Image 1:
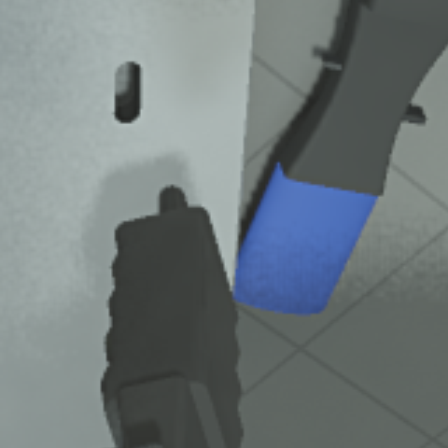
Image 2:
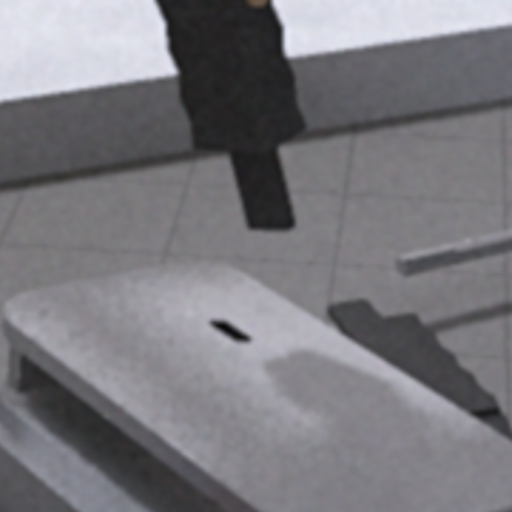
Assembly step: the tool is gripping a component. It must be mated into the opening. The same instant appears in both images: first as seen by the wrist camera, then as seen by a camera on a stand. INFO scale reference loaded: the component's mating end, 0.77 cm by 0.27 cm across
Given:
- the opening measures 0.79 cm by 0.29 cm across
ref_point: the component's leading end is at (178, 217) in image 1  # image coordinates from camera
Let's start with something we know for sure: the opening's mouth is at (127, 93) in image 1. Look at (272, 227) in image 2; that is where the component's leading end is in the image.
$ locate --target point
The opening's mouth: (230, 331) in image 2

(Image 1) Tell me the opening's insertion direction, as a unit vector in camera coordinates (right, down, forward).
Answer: [-0.20, -0.61, 0.77]
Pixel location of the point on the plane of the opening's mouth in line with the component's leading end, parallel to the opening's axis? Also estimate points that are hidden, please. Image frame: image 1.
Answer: (141, 125)
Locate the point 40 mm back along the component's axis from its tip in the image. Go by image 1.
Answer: (173, 431)
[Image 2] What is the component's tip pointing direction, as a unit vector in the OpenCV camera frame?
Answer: [0.23, 0.92, 0.33]
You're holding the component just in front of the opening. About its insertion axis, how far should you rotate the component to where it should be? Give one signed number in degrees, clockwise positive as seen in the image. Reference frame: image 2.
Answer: +16°
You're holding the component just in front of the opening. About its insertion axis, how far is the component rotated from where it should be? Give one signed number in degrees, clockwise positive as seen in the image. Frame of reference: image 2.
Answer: -16°
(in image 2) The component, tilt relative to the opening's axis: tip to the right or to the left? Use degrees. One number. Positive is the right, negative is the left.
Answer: 19
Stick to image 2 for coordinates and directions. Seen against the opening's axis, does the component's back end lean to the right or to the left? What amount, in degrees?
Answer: Left, 19°
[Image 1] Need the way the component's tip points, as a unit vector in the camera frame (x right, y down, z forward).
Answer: [0.05, -0.45, 0.89]
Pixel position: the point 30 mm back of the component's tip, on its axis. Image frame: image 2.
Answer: (218, 12)
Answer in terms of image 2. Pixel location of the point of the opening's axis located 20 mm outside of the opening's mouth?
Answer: (244, 193)
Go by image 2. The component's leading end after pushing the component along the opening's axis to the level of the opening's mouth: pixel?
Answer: (259, 341)
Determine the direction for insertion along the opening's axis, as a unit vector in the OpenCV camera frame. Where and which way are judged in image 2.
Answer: [-0.10, 0.93, 0.35]
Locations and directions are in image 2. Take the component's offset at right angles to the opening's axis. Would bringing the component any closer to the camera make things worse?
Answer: Yes
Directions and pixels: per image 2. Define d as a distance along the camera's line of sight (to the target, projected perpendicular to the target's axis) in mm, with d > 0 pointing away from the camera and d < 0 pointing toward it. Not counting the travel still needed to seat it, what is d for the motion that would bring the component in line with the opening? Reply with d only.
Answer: 2.4
